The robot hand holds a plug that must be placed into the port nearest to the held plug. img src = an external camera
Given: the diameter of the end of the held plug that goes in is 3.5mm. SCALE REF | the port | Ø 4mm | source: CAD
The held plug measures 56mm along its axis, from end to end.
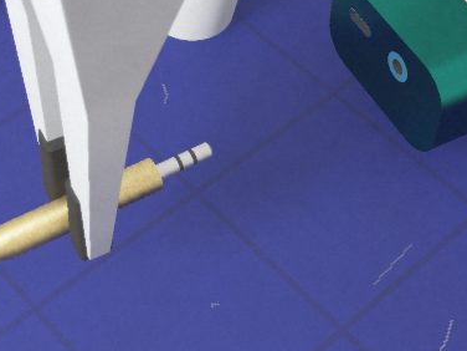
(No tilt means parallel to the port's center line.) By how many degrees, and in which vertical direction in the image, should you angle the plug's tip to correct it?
2° down

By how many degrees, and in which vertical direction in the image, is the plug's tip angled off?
2° up

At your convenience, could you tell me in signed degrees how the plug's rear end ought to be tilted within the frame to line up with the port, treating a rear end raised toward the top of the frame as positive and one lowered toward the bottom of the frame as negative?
+2°

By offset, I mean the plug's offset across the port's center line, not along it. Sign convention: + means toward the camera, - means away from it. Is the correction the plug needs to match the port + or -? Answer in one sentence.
The correction is +.

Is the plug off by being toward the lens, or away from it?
Away from the lens, 1.9 mm.

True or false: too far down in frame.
True

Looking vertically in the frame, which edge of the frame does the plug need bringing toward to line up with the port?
The top edge

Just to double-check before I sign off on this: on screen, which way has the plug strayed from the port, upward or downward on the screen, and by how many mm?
Downward, 1.3 mm
